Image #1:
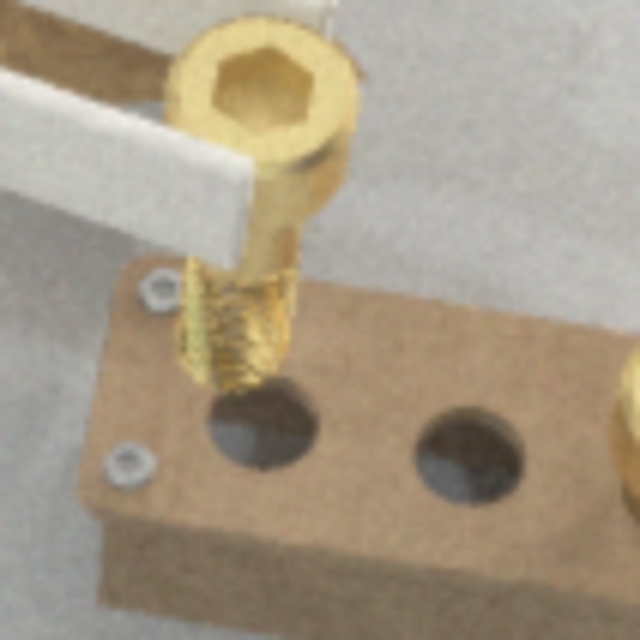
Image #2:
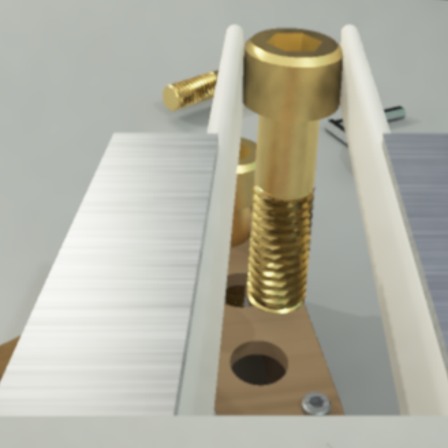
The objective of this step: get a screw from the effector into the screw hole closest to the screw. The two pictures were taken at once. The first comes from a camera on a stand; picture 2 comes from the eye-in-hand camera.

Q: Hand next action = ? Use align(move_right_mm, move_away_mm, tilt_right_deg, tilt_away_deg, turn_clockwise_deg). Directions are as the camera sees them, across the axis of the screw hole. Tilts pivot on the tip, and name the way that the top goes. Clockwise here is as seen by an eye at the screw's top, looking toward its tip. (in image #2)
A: align(-2.5, 4.0, 0, 0, 0)
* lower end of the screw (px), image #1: (230, 345)
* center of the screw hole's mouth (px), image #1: (263, 421)
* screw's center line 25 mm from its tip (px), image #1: (245, 231)
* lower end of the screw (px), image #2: (276, 295)
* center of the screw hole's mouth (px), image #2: (259, 362)
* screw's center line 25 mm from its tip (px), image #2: (284, 180)
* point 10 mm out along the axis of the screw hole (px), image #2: (262, 320)
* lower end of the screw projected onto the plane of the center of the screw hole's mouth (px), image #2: (270, 378)
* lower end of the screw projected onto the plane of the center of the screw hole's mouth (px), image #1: (220, 426)
